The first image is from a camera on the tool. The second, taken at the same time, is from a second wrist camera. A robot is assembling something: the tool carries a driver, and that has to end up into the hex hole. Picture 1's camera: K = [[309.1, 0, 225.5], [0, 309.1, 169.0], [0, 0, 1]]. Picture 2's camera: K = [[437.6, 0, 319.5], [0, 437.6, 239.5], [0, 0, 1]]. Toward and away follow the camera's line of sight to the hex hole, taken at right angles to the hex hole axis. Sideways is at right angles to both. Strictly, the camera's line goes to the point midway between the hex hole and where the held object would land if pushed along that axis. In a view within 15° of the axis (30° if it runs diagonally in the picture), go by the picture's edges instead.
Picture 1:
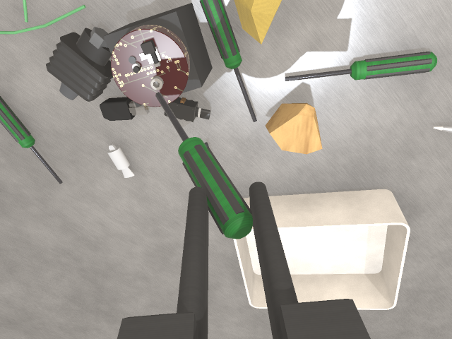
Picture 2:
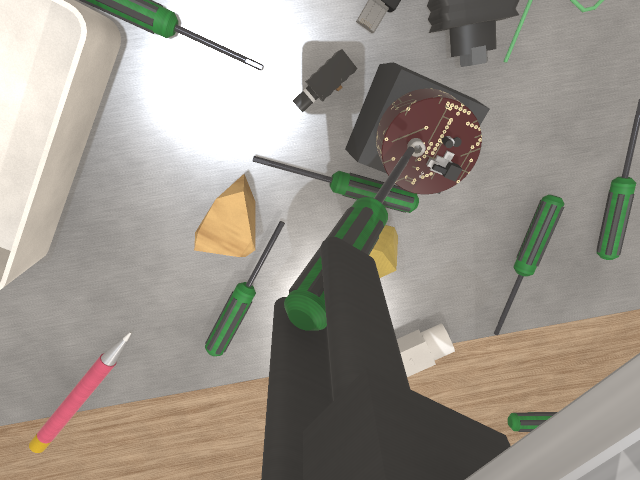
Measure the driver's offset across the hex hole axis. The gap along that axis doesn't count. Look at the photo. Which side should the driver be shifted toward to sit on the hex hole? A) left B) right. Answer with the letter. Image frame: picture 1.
A

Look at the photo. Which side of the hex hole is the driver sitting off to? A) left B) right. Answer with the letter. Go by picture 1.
B

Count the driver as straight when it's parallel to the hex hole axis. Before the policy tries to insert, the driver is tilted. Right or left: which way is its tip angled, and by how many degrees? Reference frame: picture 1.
Left, 29 degrees

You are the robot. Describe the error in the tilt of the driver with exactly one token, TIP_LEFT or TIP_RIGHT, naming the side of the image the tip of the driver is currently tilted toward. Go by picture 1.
TIP_LEFT

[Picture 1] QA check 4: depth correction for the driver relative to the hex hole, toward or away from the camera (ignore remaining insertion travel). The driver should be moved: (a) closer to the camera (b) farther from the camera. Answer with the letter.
a
